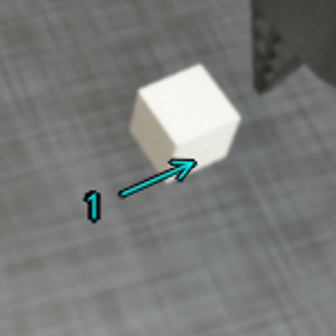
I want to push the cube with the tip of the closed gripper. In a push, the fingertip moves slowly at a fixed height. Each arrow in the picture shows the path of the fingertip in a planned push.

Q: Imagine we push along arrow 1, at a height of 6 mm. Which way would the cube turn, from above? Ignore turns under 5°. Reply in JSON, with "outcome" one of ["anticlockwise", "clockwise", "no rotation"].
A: {"outcome": "anticlockwise"}
